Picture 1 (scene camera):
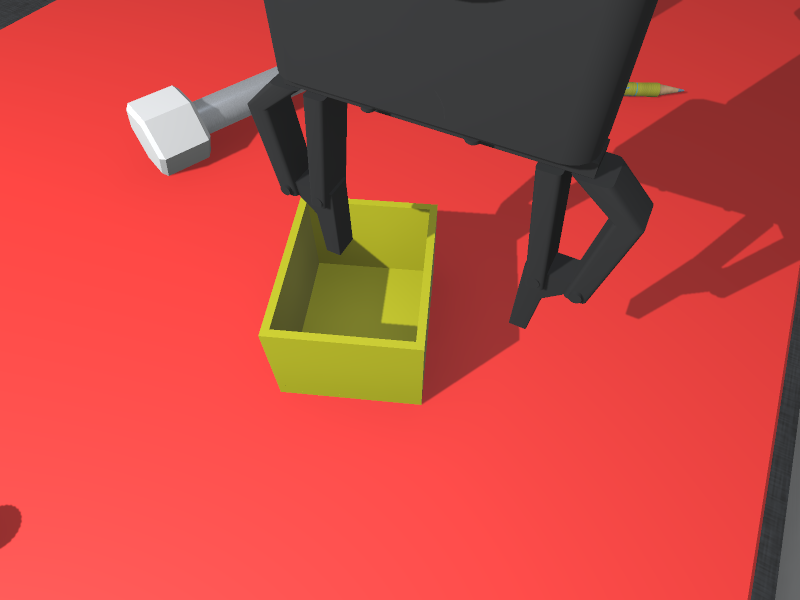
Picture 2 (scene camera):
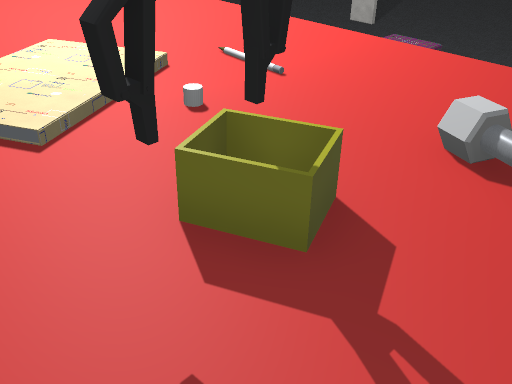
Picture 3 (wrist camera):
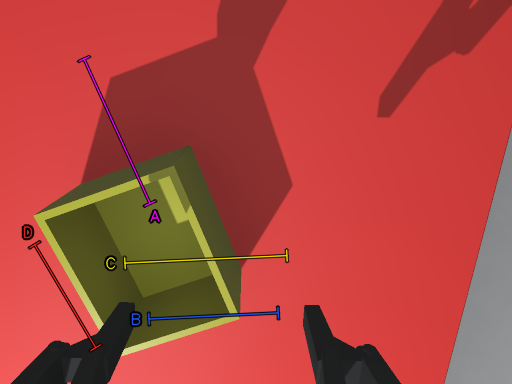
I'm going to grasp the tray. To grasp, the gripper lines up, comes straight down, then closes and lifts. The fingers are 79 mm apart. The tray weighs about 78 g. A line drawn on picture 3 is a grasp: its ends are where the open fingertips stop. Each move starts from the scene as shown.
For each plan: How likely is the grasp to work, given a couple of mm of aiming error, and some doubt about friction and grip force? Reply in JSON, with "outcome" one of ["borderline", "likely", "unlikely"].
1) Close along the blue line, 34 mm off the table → {"outcome": "unlikely"}
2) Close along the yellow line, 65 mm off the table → {"outcome": "unlikely"}
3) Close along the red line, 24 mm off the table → {"outcome": "unlikely"}
